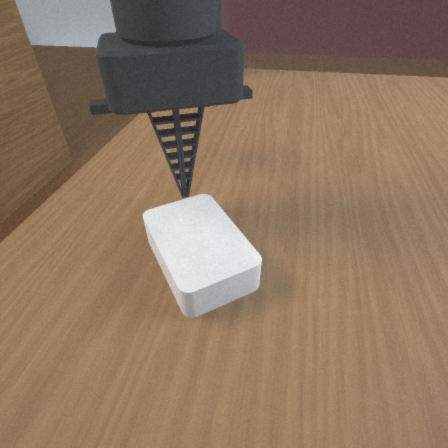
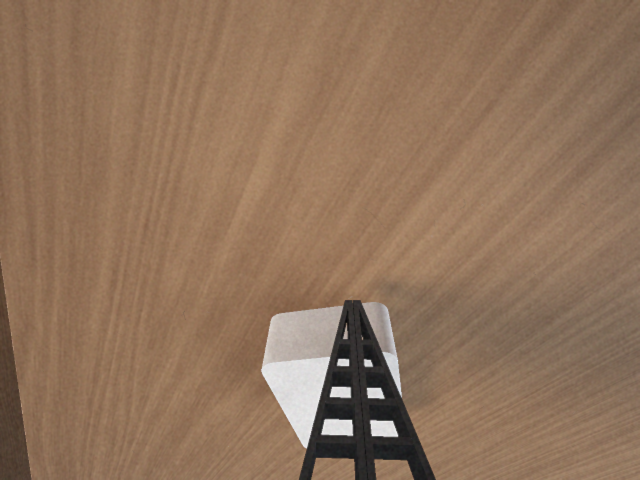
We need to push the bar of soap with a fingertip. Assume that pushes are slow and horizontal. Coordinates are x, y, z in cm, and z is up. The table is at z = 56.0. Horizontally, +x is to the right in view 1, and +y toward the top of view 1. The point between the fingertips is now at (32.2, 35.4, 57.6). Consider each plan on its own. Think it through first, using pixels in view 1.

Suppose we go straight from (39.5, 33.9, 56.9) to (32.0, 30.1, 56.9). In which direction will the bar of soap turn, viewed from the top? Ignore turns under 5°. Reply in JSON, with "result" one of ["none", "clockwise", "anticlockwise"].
Center of mass: (198, 247)
Path: (275, 212) to (175, 247)
Looking along the push, its line passes 1.1 cm right of the center of mass.
Pushing on the right turns it counterclockwise.
Answer: {"result": "anticlockwise"}

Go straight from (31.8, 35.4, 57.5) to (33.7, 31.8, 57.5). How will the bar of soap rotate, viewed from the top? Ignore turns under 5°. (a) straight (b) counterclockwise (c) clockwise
Center of mass: (198, 247)
Path: (180, 195) to (200, 224)
Looking along the push, its line passes 1.0 cm left of the center of mass.
Pushing on the left turns it clockwise.
Answer: c

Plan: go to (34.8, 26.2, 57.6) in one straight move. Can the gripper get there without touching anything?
Path of the gripper's tip: (184, 194) to (214, 284)
Height above the table: 1.6 cm to 1.6 cm
After 1.2 cm, a finger hits the bar of soap at (193, 196).
Answer: No.

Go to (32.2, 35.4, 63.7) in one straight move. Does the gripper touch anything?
Path of the gripper's tip: (184, 194) to (176, 123)
Height above the table: 1.6 cm to 7.7 cm
Nothing is in the way.
Answer: No

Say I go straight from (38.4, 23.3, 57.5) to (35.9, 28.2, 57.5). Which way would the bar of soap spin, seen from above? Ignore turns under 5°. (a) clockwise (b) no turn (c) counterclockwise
Center of mass: (198, 247)
Path: (280, 330) to (230, 260)
Looking along the push, its line passes 1.3 cm right of the center of mass.
Pushing on the right turns it counterclockwise.
Answer: c

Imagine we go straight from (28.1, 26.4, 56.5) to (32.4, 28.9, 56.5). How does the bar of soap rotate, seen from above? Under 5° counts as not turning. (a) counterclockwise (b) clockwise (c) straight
Center of mass: (198, 247)
Path: (106, 294) to (179, 263)
The line of the push goes through the center of mass.
That leaves almost no lever to turn it.
Answer: c

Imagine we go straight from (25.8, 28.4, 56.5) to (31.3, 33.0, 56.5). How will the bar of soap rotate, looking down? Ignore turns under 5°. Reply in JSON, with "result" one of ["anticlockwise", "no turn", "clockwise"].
Center of mass: (198, 247)
Path: (81, 269) to (171, 224)
Looking along the push, its line passes 4.1 cm left of the center of mass.
Pushing on the left turns it clockwise.
Answer: {"result": "clockwise"}

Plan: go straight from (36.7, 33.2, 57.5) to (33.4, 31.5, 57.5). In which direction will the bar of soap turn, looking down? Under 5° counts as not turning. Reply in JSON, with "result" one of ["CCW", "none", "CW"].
Center of mass: (198, 247)
Path: (241, 211) to (196, 226)
Looking along the push, its line passes 1.8 cm right of the center of mass.
Pushing on the right turns it counterclockwise.
Answer: {"result": "CCW"}
